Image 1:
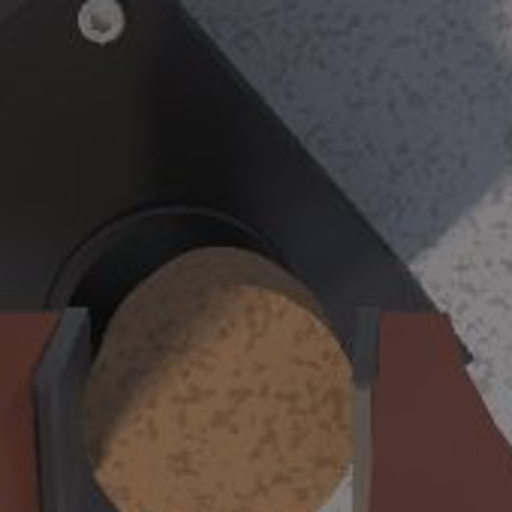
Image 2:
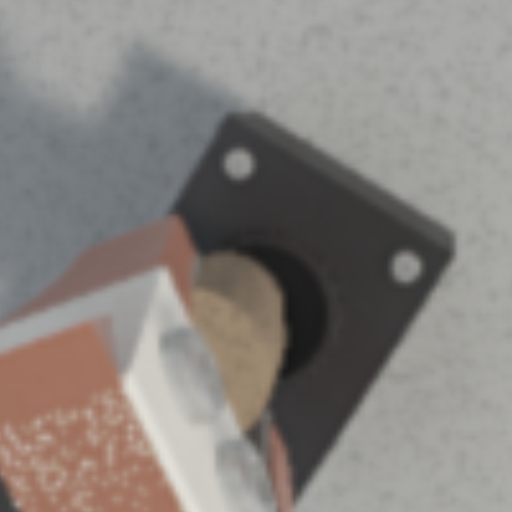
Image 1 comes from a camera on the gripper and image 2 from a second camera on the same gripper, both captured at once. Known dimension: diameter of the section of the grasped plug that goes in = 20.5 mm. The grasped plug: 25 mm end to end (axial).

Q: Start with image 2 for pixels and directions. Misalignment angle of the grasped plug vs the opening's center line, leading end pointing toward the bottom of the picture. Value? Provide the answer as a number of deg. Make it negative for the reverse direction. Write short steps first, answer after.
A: Leading end at (227, 307)
10 mm back along its center line: (211, 330)
If it were straight, that would be at (213, 319)
The difference has a component of 10.9 px toward the bottom of the picture
At about 7.22 px/mm, that's 10.9 / 7.22 = 1.5 mm
Its rear end leans asin(1.5 / 10) = 9° that way, so its leading end points toward the top of the picture
So: -9
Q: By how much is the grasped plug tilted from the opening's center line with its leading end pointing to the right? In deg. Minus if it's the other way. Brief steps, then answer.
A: Leading end at (227, 307)
10 mm back along its center line: (211, 330)
If it were straight, that would be at (213, 319)
The difference has a component of 2.5 px to the left
At about 7.22 px/mm, that's 2.5 / 7.22 = 0.3 mm
Its rear end leans asin(0.3 / 10) = 2° that way, so its leading end points to the right
So: 2
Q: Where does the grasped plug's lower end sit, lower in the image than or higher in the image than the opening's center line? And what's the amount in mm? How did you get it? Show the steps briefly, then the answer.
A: Leading end at (227, 307), opening at (258, 313)
Gap along the axis ≈ 7.4 mm
Pushed straight in, it lands at (236, 299)
Its miss has a component of 14.3 px toward the top of the picture
Scale that way ≈ 6.58 px/mm
Offset = 14.3 / 6.58 = 2.2 mm
So: 2.2 mm higher
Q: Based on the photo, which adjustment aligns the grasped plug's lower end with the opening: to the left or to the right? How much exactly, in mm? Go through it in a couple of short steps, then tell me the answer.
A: Leading end at (227, 307), opening at (258, 313)
Gap along the axis ≈ 7.4 mm
Pushed straight in, it lands at (236, 299)
Its miss has a component of 22.2 px to the left
Scale that way ≈ 6.6 px/mm
Offset = 22.2 / 6.6 = 3.4 mm
So: 3.4 mm right
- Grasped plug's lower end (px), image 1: (219, 333)
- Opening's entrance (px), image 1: (175, 332)
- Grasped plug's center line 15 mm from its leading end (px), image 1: (220, 382)
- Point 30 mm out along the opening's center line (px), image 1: (219, 462)
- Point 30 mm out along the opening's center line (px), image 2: (221, 355)
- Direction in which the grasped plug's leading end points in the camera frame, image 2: [0.15, -0.24, 0.96]
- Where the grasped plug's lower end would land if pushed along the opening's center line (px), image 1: (208, 306)
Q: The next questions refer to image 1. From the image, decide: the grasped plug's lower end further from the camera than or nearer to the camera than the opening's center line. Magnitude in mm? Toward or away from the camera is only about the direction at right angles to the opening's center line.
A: 1.3 mm nearer
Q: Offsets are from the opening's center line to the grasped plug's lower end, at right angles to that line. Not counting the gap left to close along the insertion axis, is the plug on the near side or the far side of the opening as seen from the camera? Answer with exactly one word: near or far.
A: near
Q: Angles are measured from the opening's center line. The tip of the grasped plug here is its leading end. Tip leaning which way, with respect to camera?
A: Away from the camera.
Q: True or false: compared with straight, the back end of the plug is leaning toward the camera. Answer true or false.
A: true
